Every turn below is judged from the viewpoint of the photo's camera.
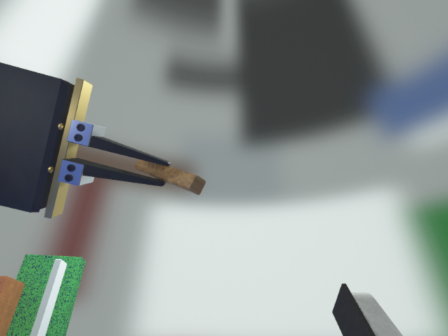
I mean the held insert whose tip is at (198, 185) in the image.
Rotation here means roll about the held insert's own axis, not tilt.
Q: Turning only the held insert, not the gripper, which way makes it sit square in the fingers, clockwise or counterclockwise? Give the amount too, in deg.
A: 18.0° counterclockwise
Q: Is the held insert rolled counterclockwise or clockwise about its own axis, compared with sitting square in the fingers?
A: clockwise
